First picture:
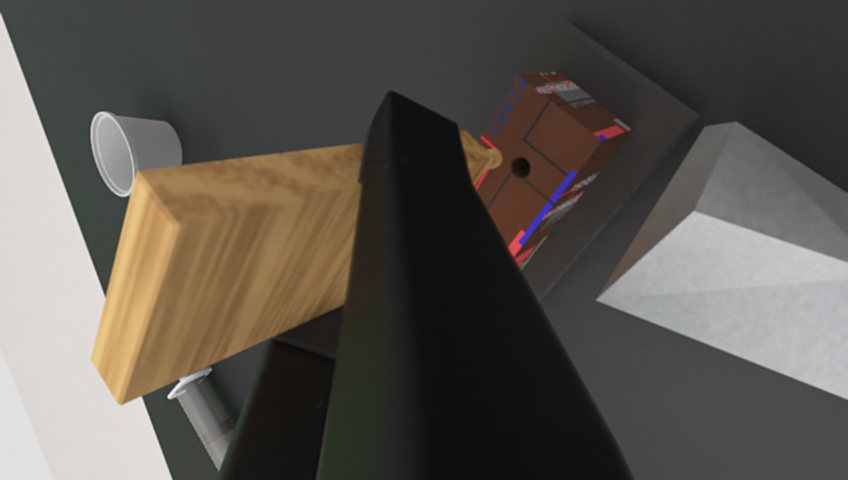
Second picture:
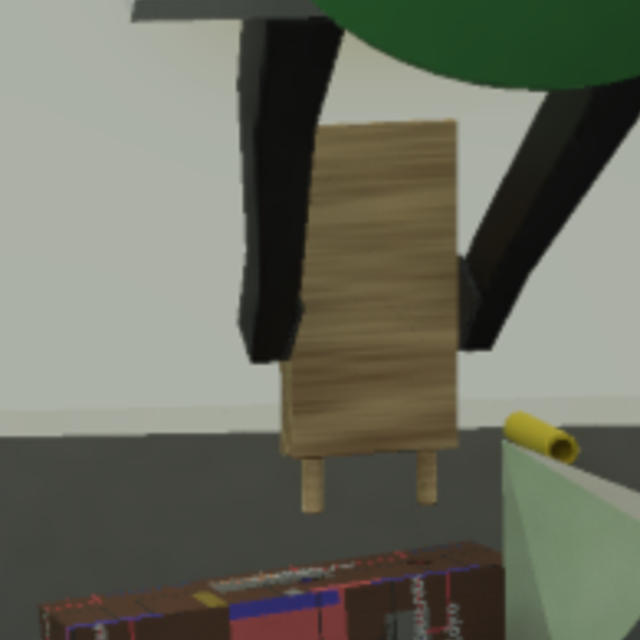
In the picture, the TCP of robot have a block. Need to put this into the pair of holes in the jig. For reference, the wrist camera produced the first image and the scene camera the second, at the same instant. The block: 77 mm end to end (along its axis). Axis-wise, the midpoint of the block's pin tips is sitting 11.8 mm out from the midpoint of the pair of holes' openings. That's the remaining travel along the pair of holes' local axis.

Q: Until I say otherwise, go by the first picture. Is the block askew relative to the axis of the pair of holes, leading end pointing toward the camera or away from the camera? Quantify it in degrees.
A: Away, 3 degrees
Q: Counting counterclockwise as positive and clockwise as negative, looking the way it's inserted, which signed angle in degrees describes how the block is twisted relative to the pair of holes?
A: -2°
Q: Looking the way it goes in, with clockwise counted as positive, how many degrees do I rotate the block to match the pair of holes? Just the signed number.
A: -2
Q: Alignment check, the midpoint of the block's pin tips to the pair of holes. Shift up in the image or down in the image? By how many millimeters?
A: Down, 4.3 mm
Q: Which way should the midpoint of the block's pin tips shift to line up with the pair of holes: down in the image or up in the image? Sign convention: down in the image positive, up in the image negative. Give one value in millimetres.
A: 4.3
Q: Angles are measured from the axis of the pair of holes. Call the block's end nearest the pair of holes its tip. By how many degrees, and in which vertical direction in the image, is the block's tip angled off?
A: 2° down
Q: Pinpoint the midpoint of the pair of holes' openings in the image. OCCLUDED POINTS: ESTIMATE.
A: (494, 205)
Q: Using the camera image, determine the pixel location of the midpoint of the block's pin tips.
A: (465, 198)
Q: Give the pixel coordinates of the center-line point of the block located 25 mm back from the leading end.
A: (398, 219)
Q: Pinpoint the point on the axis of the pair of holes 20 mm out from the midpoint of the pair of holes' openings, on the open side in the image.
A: (449, 226)
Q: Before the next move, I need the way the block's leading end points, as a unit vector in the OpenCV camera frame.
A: [0.58, -0.22, 0.78]
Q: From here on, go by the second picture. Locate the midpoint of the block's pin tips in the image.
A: (370, 508)
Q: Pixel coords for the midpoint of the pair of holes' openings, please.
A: (364, 570)
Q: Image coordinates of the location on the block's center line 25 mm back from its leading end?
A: (368, 386)
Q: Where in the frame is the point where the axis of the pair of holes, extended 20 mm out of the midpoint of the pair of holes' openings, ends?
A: (358, 473)
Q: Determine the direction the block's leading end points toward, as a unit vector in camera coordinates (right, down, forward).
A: [0.04, 0.98, 0.20]
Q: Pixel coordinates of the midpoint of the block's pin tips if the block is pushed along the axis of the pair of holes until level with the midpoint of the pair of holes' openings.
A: (373, 565)
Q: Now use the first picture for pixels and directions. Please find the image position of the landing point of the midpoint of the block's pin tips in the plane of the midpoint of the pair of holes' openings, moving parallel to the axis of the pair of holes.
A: (491, 187)
